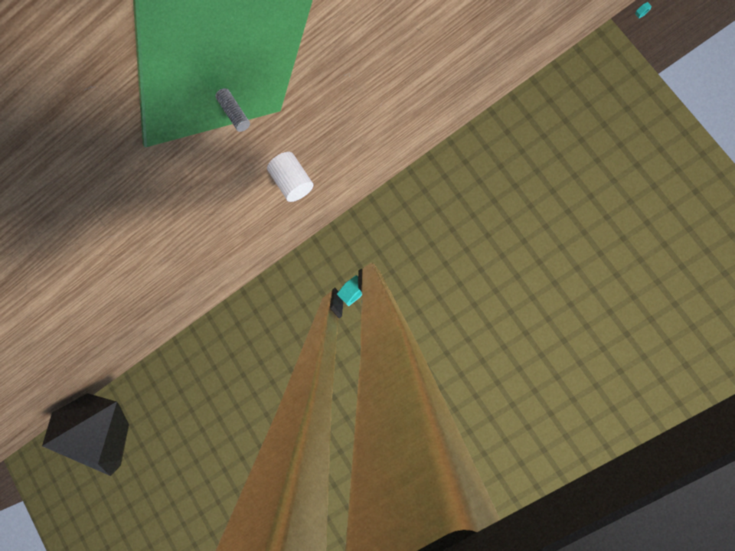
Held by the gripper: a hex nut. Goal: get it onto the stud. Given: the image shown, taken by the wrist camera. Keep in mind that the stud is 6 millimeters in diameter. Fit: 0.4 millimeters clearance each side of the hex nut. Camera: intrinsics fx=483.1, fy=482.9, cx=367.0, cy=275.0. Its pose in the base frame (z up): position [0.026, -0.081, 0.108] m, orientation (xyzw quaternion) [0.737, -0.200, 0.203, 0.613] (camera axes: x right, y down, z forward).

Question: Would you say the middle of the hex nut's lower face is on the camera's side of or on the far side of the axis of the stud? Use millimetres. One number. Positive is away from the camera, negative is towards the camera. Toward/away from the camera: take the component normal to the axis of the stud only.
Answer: +1

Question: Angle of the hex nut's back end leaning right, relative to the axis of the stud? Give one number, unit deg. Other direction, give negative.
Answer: +11

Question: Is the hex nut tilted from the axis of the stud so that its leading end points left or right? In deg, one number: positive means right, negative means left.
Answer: -11

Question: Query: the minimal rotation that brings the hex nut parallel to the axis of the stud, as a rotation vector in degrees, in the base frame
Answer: [3, -11, 0]

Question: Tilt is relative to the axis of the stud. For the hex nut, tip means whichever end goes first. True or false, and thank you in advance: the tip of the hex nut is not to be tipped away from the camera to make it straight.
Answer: True

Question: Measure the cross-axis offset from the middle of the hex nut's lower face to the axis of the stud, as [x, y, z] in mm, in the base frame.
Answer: [-0.2, 0.5, 0.0]

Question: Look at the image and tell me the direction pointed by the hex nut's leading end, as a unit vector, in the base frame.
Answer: [-0.19, -0.06, -0.98]
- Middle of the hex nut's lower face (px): (347, 285)
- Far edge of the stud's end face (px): (245, 130)
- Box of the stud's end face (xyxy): [236, 121, 250, 131]
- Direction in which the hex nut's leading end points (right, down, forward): [-0.69, -0.70, 0.21]
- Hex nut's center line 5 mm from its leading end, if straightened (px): (355, 297)
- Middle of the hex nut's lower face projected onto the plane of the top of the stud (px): (244, 126)
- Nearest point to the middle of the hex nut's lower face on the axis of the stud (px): (346, 285)
